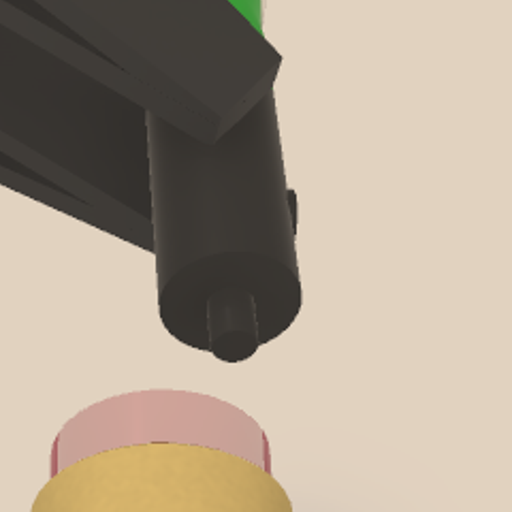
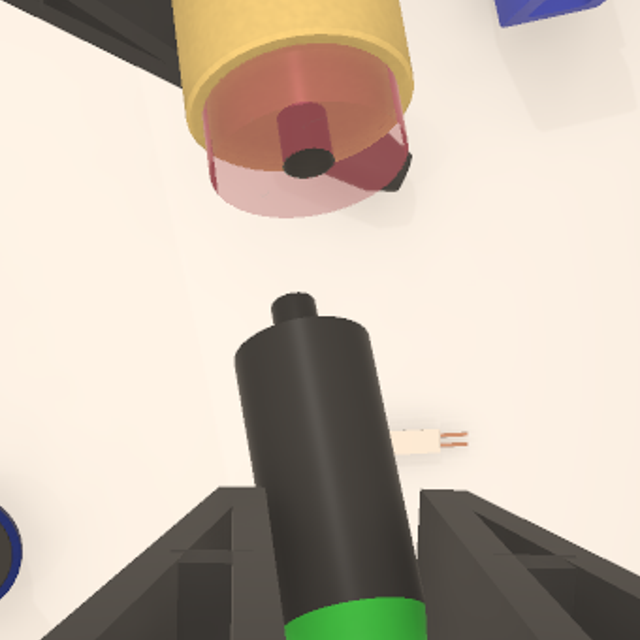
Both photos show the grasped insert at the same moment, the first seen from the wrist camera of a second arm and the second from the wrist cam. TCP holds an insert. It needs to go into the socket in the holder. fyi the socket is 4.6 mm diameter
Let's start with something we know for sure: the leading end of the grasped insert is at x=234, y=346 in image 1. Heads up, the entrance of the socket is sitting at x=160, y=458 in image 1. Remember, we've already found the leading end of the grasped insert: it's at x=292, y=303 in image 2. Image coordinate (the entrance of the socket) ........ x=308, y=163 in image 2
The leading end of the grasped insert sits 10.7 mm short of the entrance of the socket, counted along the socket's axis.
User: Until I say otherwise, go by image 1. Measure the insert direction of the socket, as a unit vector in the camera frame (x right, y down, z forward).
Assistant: [-0.02, 0.85, -0.53]
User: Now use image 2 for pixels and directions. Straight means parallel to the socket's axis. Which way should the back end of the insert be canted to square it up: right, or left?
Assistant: It should be canted left.
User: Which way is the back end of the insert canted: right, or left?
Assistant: It's canted right.
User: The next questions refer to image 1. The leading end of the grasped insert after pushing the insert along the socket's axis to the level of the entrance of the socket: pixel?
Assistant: x=239, y=447
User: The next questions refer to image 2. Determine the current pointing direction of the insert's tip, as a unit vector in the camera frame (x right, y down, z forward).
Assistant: [-0.14, -0.92, 0.37]
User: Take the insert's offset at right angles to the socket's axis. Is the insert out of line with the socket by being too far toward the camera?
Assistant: No
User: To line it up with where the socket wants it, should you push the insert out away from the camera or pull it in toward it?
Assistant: Pull in
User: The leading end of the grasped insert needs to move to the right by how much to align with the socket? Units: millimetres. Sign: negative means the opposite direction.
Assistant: 3.3
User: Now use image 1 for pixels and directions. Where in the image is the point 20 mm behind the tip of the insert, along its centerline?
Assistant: x=217, y=184
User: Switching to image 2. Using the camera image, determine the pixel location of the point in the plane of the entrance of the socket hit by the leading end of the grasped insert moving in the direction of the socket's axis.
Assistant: x=278, y=203
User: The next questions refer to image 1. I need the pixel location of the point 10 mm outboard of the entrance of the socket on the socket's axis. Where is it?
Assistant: x=158, y=364
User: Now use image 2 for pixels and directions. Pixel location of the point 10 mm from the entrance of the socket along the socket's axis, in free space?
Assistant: x=323, y=261
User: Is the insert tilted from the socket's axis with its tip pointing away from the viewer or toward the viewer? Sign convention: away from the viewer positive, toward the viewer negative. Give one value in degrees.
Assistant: 2
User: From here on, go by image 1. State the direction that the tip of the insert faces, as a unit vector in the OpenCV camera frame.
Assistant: [0.02, 0.83, -0.56]
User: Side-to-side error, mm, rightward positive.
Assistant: 6.5 mm
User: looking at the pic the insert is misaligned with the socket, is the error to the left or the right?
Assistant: to the right
